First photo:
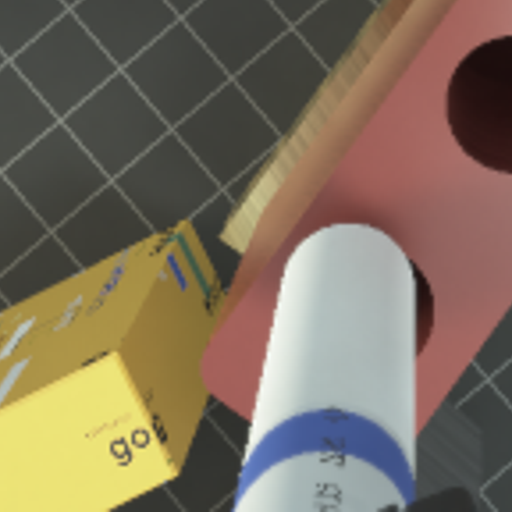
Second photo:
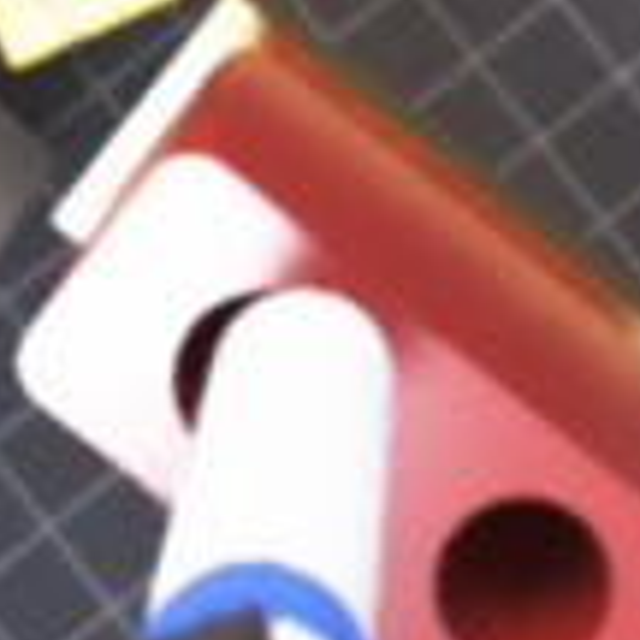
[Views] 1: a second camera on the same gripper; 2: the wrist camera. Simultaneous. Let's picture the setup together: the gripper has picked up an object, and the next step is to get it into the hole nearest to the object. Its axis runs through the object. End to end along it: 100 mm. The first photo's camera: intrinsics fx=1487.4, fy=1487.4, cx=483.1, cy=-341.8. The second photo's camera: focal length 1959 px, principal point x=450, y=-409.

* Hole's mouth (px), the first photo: x=365, y=311
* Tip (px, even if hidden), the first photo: x=348, y=286
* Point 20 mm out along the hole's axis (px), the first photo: x=352, y=380
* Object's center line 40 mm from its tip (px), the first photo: x=332, y=438
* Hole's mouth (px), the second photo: x=258, y=379
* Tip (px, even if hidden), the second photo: x=304, y=375
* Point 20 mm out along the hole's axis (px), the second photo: x=238, y=462
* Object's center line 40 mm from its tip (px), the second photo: x=268, y=587
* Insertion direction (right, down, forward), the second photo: [0.00, 0.00, 1.00]
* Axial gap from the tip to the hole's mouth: 3.6 mm
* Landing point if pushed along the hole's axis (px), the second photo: x=306, y=361
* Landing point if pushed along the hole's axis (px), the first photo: x=350, y=275
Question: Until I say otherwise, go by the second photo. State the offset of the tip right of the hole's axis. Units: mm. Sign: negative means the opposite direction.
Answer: +4.6
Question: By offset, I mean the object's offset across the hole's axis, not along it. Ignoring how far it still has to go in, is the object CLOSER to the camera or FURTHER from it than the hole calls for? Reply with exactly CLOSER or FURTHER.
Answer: CLOSER
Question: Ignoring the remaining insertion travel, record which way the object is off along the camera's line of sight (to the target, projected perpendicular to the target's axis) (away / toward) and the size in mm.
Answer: Toward, 2.9 mm
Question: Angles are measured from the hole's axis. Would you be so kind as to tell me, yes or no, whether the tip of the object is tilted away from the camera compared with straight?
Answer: No
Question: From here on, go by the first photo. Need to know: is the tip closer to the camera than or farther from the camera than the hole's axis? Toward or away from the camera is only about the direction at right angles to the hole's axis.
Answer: Closer
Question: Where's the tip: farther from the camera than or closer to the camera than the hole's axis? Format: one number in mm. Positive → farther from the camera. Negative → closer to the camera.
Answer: -4.5
